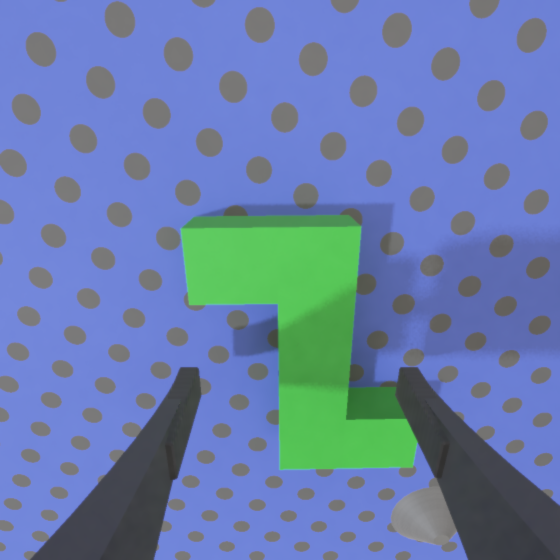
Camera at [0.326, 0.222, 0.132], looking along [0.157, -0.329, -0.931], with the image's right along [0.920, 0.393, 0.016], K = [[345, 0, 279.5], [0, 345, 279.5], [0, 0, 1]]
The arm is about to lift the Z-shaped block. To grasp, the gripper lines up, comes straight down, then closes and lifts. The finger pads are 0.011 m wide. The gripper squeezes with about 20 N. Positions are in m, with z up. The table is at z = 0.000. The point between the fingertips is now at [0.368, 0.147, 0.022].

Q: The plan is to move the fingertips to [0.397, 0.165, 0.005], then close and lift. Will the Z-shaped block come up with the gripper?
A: No

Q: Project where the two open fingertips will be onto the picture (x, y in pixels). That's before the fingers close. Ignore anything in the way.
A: [287, 346] and [464, 346]
